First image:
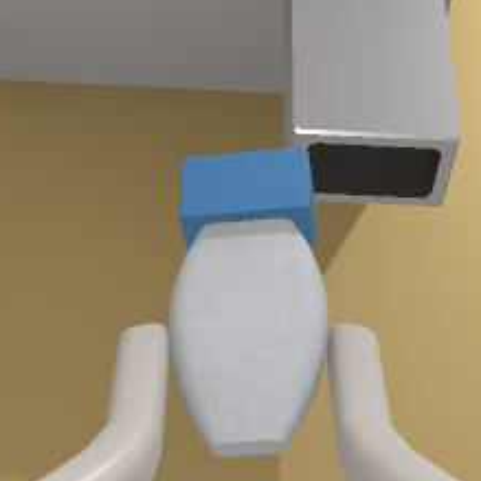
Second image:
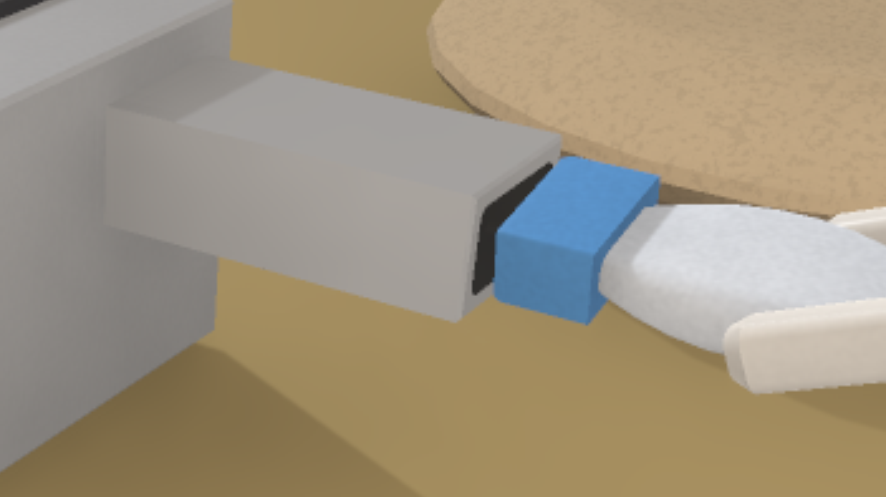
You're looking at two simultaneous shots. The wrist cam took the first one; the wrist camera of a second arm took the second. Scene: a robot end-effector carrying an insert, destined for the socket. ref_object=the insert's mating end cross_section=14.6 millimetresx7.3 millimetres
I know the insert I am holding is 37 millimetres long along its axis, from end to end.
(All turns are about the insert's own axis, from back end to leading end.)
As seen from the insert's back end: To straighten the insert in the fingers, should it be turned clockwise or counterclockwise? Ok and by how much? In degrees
clockwise, 7°

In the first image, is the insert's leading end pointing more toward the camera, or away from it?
away
